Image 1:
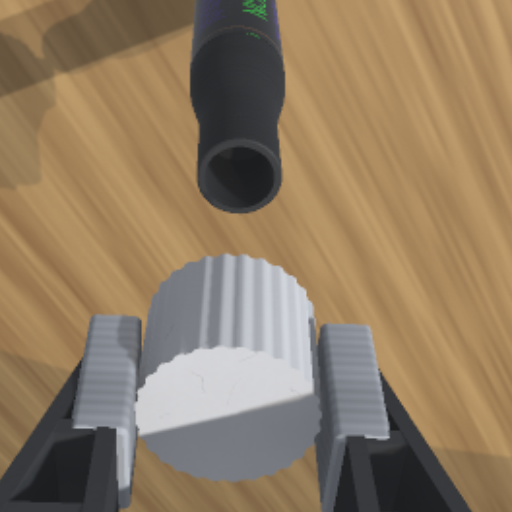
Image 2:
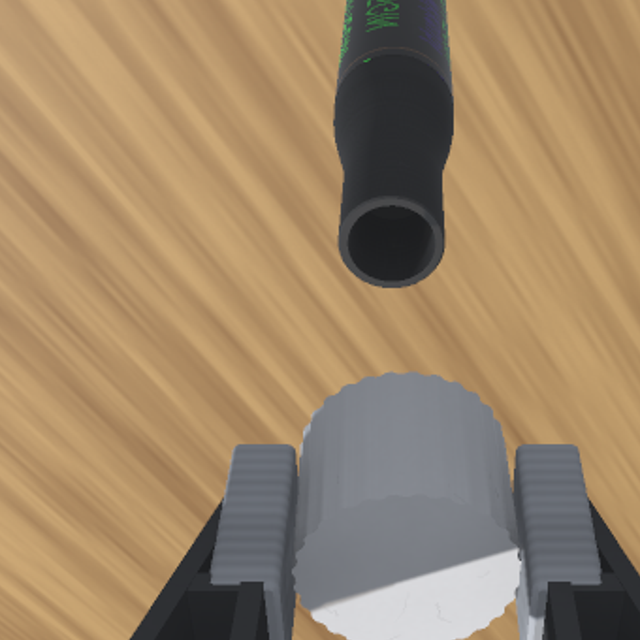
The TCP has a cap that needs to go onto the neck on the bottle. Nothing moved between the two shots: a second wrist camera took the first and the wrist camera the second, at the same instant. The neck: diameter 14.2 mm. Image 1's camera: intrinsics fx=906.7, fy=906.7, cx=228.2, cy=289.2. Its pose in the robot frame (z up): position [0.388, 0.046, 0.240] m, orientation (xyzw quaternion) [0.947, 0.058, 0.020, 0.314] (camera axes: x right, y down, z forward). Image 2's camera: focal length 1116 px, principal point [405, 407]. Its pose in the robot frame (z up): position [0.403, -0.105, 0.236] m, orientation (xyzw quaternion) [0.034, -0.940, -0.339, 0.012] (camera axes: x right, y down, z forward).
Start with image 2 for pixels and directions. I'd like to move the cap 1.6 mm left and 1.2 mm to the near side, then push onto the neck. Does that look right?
Yes. It's already straight, so go ahead.
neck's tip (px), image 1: [239, 178]
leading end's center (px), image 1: [231, 322]
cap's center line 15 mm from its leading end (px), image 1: [228, 403]
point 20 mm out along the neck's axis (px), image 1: [240, 246]
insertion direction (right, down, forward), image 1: [0.00, -0.60, 0.80]
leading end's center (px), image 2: [402, 451]
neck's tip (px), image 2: [391, 244]
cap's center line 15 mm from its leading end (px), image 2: [406, 557]
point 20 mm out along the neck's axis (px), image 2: [389, 333]
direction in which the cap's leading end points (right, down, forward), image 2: [-0.03, -0.64, 0.77]
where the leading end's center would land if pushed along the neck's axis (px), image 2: [403, 252]
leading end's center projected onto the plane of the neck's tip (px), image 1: [230, 171]
